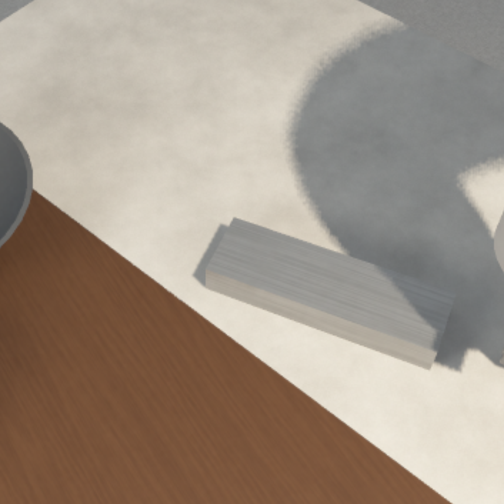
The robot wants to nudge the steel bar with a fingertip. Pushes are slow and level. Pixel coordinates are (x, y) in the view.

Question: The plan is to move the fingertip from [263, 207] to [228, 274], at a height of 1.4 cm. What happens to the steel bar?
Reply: It slides, and turns counterclockwise by about 25° (seen from above).
